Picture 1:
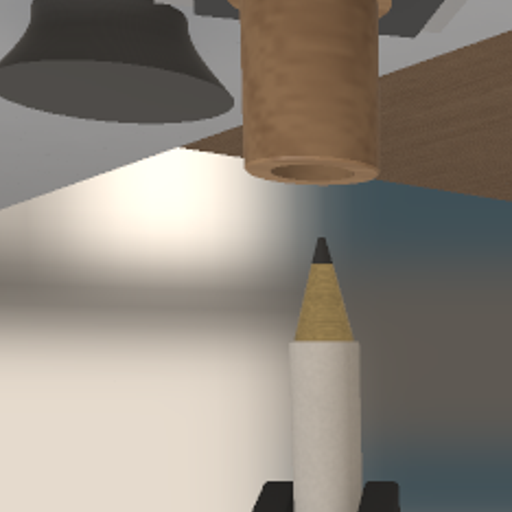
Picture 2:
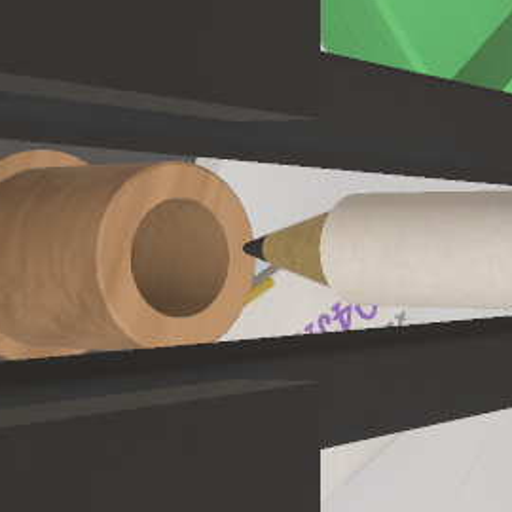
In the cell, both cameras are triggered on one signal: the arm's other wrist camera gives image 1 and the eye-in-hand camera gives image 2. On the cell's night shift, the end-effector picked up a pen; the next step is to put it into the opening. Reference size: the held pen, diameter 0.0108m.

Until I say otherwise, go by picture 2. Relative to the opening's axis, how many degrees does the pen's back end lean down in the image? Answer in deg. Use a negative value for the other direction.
0
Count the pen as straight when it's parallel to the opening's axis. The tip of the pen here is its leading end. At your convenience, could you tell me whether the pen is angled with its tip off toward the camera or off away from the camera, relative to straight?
Toward
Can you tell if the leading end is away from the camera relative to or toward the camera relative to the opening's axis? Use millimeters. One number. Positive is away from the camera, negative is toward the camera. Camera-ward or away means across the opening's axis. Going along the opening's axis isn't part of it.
1
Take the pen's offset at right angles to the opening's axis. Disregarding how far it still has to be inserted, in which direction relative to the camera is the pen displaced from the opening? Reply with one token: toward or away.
away
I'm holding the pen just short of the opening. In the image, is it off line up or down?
up
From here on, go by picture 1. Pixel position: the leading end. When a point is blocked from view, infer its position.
[321, 237]
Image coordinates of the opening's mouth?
[312, 173]
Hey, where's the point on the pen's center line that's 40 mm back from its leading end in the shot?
[328, 497]
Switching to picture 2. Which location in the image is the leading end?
[246, 248]
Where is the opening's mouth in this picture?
[181, 257]
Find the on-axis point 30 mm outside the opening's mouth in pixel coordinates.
[379, 258]
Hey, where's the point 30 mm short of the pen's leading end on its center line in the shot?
[476, 249]
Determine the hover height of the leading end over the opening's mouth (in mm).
9 mm
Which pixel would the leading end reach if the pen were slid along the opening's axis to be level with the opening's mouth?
[189, 248]
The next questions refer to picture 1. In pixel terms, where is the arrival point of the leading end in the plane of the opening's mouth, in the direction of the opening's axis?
[320, 174]
